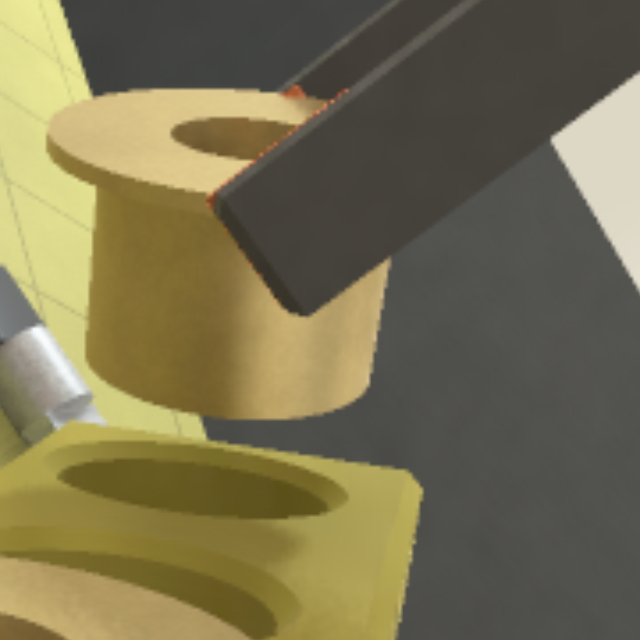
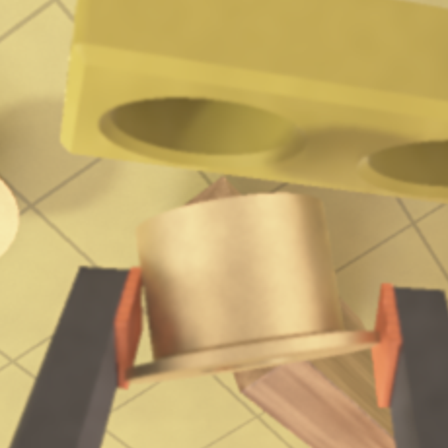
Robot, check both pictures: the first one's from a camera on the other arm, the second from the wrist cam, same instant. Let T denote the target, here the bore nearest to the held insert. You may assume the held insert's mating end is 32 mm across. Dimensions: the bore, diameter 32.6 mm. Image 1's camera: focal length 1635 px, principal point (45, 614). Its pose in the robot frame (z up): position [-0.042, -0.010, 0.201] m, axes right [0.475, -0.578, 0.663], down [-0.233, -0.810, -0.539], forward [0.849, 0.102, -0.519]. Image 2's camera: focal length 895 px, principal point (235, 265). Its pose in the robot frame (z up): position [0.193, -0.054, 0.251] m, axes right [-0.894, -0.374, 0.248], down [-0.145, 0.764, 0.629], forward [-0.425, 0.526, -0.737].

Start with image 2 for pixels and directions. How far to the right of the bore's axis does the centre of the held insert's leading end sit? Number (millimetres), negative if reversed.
5.6

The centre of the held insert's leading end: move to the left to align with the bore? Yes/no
Yes

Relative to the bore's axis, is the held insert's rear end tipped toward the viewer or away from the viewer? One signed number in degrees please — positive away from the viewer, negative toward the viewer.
1

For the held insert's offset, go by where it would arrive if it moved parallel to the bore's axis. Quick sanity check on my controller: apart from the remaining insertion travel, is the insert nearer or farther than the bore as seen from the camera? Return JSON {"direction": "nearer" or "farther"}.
{"direction": "nearer"}

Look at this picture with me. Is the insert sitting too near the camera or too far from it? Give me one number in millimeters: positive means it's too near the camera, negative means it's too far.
+1.7 mm

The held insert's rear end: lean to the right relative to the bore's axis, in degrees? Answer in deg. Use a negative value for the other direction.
13

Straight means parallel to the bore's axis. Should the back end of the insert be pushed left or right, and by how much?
Left, 13°

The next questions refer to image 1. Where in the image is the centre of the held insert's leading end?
(226, 361)

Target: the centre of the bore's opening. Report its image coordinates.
(194, 476)

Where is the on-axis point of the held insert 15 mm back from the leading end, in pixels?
(241, 230)

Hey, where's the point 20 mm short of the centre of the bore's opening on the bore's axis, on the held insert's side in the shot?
(216, 307)

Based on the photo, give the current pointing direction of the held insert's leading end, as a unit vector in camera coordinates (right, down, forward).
[-0.05, 0.86, 0.51]

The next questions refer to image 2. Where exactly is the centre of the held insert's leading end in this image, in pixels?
(229, 219)

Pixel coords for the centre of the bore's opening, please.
(202, 136)

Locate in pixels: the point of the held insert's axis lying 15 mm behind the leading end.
(242, 306)

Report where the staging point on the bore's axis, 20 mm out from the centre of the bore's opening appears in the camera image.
(193, 248)

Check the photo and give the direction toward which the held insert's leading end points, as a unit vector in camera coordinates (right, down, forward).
[-0.15, -0.98, 0.15]

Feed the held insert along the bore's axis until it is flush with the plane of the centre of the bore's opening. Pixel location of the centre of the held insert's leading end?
(235, 135)

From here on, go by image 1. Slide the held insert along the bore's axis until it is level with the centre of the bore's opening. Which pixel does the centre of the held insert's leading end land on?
(209, 489)
